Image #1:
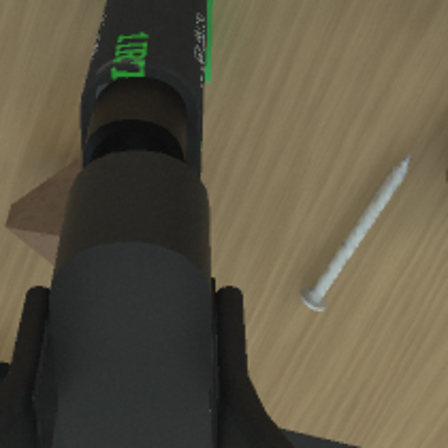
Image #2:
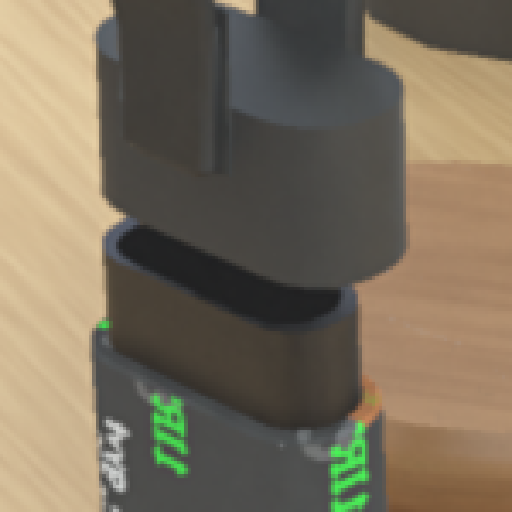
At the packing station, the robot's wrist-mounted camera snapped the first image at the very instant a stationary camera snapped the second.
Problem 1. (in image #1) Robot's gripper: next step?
Move the gripped part 1.9 mm to the left and 3.0 mm nearer to the camera. Then guide it straight on.
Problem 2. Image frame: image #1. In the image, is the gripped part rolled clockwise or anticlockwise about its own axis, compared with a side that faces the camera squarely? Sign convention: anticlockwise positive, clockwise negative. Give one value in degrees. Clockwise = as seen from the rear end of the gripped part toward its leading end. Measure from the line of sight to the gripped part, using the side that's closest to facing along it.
+5
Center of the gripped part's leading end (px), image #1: (140, 266)
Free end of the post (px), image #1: (134, 219)
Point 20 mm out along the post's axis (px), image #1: (124, 299)
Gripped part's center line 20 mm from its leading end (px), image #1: (133, 354)
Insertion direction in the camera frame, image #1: [0.02, -0.49, 0.87]
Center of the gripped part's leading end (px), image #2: (250, 217)
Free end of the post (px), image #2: (227, 269)
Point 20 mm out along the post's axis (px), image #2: (220, 135)
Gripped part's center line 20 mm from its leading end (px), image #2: (246, 80)
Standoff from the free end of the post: 8.3 mm
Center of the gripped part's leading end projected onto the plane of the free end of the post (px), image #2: (253, 273)
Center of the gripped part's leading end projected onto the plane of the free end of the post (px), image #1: (144, 235)
